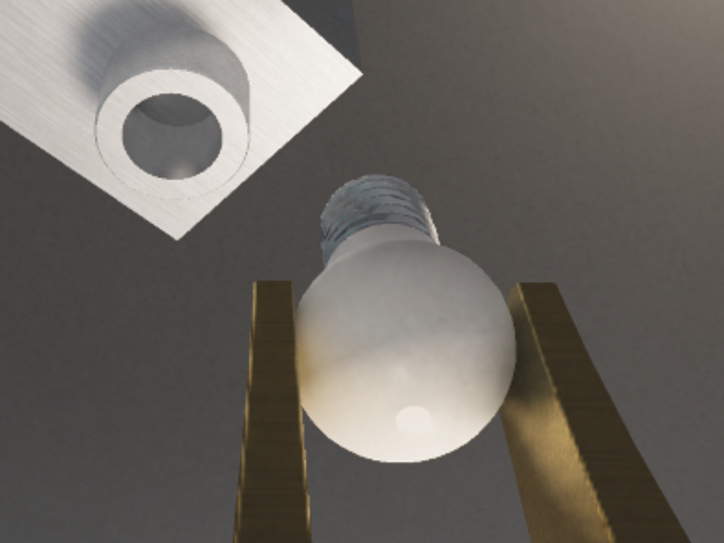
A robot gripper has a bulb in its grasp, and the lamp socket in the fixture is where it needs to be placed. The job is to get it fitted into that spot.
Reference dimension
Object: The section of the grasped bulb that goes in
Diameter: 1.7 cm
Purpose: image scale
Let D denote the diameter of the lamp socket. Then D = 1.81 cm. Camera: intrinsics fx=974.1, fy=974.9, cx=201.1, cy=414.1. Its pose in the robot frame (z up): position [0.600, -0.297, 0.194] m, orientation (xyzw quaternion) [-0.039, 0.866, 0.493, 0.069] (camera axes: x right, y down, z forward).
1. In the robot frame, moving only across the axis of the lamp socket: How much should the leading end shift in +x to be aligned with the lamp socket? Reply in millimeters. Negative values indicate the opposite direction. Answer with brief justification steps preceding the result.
Move right ≈ -32.9 mm, along [-0.99, -0.07, -0.14]
Move away from the camera ≈ 3.8 mm, along [-0.09, 0.99, 0.14]
x: -32.9 × -0.99 + 3.8 × -0.09 = 32.2 mm
Final answer: 32.2

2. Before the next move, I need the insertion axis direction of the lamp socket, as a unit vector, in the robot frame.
[0.13, 0.15, -0.98]

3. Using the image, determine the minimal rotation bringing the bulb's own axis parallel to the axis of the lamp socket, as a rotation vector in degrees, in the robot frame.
[-12, -1, -2]

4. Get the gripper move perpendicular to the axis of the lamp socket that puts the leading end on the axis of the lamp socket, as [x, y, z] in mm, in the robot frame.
[32.2, 6.0, 5.2]

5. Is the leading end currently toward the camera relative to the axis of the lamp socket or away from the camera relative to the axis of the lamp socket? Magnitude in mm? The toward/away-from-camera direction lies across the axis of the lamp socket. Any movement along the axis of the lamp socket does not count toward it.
3.8 mm toward

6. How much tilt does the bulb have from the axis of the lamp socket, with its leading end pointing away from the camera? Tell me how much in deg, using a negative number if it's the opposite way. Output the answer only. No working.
12

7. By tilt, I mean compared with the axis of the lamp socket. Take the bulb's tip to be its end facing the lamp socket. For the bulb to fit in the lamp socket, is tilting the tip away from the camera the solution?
No

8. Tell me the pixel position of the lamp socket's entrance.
(172,138)

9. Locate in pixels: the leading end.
(373,222)

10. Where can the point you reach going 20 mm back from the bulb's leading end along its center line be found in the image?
(387,289)

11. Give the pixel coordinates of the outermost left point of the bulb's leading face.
(323,224)

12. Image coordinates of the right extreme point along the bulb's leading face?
(424,220)

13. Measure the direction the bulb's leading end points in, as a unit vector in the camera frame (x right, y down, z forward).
[0.05, -0.62, 0.79]

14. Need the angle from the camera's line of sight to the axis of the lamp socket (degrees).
35

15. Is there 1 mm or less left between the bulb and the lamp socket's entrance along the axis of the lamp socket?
No

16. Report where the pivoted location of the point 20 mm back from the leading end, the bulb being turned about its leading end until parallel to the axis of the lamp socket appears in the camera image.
(385,314)

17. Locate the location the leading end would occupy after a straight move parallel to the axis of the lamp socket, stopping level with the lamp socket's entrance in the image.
(359,112)
